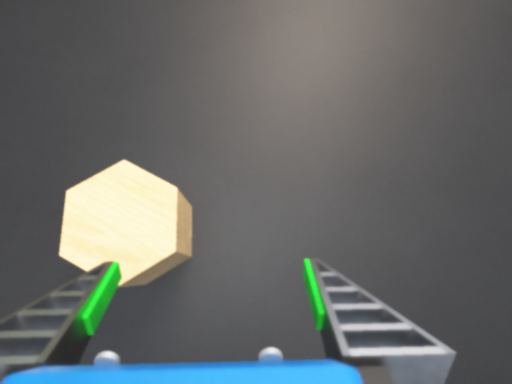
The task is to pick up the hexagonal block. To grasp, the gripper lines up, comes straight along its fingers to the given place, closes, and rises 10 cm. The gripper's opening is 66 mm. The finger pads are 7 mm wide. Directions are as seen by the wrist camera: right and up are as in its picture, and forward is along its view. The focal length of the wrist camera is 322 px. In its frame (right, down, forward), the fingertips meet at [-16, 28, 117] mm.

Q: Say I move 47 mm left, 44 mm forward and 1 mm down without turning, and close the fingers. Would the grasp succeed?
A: Yes

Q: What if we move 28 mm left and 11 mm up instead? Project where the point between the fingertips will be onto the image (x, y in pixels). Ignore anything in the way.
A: [135, 237]
